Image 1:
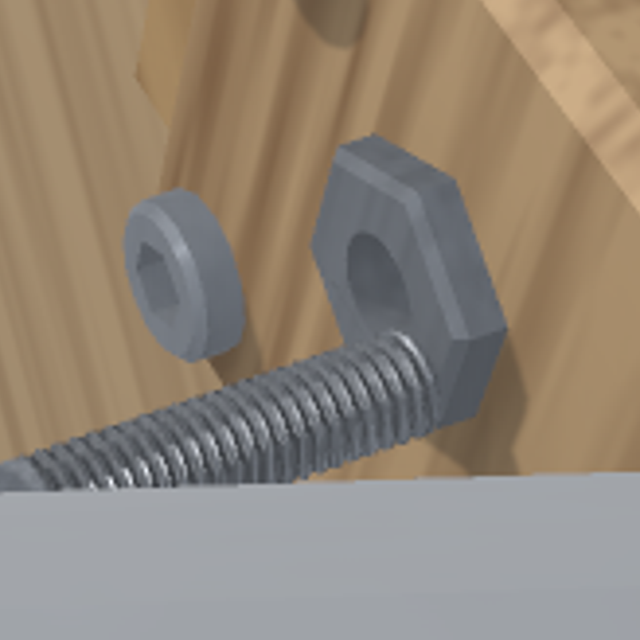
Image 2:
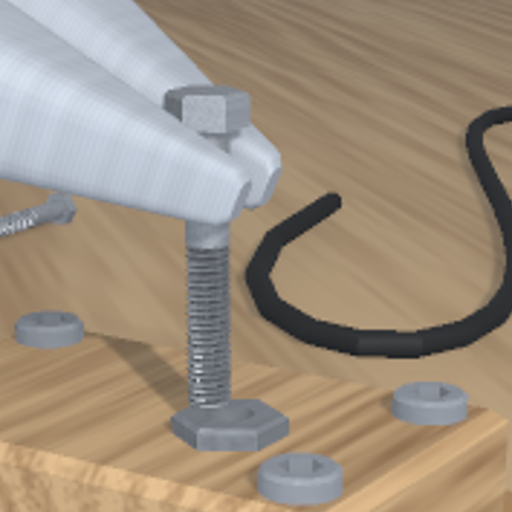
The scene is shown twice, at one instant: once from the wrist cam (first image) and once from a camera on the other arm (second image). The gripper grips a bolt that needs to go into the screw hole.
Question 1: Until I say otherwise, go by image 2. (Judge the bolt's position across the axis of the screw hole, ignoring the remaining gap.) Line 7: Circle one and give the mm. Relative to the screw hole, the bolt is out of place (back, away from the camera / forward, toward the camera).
Back, away from the camera, 3 mm
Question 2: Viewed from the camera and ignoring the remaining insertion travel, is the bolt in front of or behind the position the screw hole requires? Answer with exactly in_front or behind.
behind
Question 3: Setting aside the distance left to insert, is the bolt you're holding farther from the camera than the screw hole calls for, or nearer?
Farther
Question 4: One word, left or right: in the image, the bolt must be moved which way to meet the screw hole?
right
